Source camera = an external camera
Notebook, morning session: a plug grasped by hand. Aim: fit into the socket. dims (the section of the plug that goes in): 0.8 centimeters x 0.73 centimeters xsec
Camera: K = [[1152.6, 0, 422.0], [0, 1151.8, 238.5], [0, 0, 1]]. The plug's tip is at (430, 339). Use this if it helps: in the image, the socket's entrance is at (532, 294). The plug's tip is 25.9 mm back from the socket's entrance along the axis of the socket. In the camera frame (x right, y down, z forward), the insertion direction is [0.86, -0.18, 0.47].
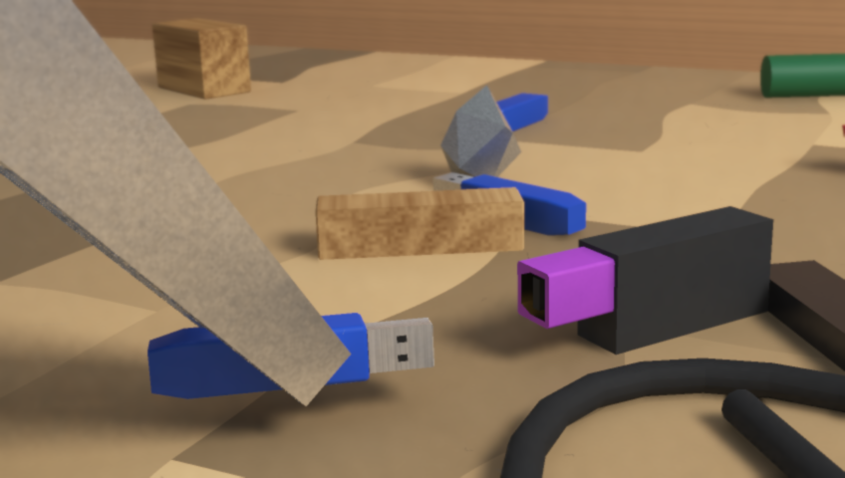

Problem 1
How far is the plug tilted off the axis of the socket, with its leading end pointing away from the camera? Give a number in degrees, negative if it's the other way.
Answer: -18
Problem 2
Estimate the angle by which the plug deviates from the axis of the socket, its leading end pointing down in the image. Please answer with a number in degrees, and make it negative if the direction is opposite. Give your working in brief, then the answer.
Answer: Leading end at (430, 339)
30 mm back along its center line: (263, 355)
If it were straight, that would be at (277, 378)
The difference has a component of 25.4 px up in the image
At about 5.79 px/mm, that's 25.4 / 5.79 = 4.4 mm
Its tail end leans asin(4.4 / 30) = 8° that way, so its leading end points down in the image
Answer: +8
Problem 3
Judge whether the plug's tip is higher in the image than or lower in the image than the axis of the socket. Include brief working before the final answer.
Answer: Leading end at (430, 339), socket at (532, 294)
Gap along the axis ≈ 25.9 mm
Pushed straight in, it lands at (546, 310)
Its miss has a component of 18.3 px down in the image
Scale that way ≈ 5.19 px/mm
Offset = 18.3 / 5.19 = 3.5 mm
Answer: lower
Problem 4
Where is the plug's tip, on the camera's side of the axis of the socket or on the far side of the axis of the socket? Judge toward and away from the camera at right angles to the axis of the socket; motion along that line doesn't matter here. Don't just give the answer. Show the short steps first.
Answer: Leading end at (430, 339), socket at (532, 294)
Gap along the axis ≈ 25.9 mm
Pushed straight in, it lands at (546, 310)
Its miss has a component of 9.1 px towards the camera
Scale that way ≈ 2.83 px/mm
Offset = 9.1 / 2.83 = 3.2 mm
Answer: camera's side
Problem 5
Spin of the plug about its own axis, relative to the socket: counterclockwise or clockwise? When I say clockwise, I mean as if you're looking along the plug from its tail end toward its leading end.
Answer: counterclockwise
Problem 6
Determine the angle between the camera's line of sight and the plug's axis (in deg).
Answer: 81 degrees
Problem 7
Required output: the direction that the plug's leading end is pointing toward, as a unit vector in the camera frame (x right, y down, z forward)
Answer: [0.98, -0.08, 0.16]
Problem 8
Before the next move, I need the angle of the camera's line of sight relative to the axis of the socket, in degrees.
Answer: 57 degrees
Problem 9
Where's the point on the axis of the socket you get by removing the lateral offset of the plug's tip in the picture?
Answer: (417, 322)
